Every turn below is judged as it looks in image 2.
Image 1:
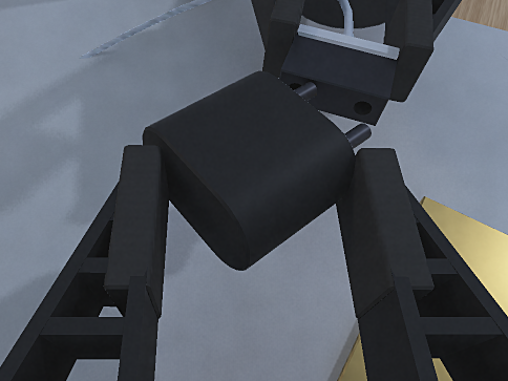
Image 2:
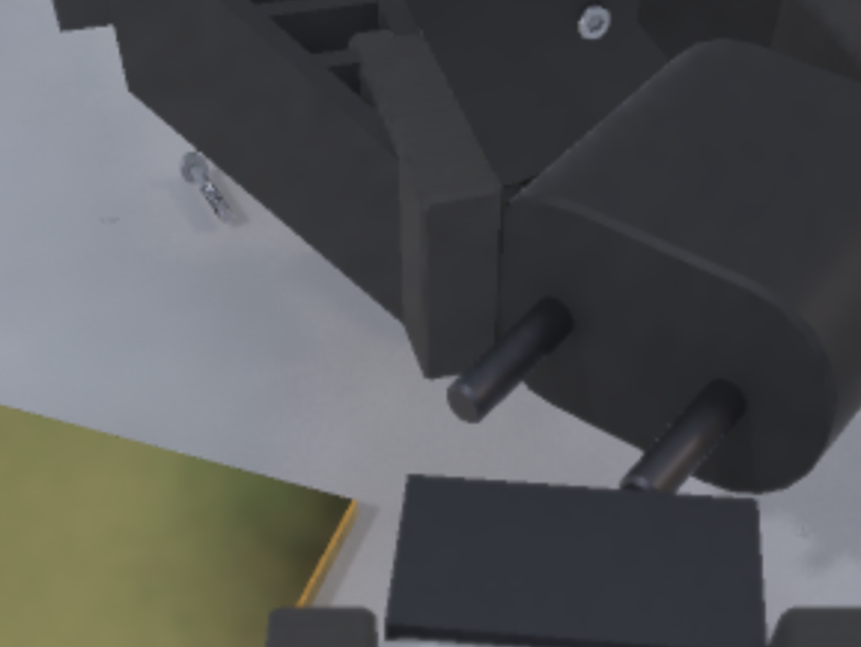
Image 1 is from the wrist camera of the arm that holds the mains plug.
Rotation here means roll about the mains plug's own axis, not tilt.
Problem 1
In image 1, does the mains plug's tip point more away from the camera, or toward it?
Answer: Away
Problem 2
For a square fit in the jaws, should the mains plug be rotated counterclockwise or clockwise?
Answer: Clockwise
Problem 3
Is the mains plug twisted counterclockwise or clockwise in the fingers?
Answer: Counterclockwise
